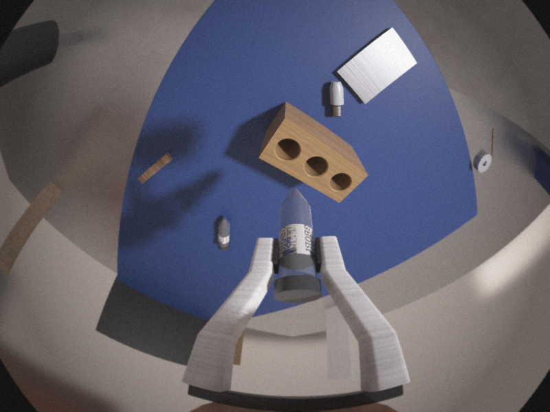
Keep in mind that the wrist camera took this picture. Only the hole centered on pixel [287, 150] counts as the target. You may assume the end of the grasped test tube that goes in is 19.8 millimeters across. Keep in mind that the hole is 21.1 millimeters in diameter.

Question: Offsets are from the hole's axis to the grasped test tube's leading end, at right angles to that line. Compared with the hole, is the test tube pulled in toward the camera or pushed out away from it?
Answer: Pushed out

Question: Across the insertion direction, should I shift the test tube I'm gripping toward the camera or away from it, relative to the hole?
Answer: I should shift it toward the camera.

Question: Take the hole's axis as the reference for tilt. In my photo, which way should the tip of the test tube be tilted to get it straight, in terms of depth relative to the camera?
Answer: Away from the camera

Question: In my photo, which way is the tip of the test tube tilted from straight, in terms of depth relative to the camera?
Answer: Toward the camera

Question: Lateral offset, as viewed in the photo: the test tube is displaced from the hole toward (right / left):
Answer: Right

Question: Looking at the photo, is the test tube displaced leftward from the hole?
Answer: No

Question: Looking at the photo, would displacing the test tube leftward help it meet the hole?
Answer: Yes
